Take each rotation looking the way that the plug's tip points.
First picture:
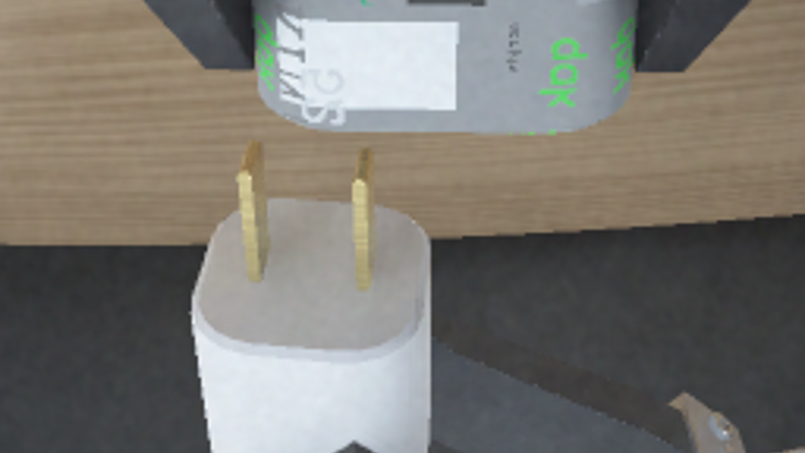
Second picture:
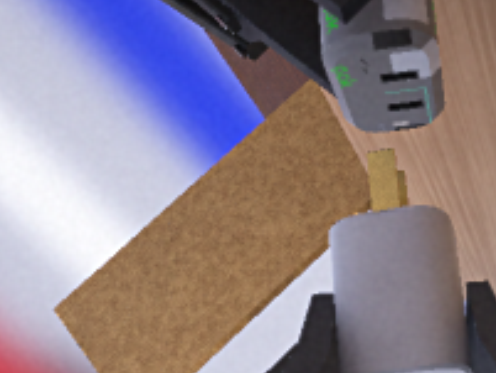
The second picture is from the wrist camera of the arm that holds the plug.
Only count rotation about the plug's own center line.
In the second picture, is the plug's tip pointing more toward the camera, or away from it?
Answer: Away

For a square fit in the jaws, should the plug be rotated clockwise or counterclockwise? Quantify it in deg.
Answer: 10° clockwise
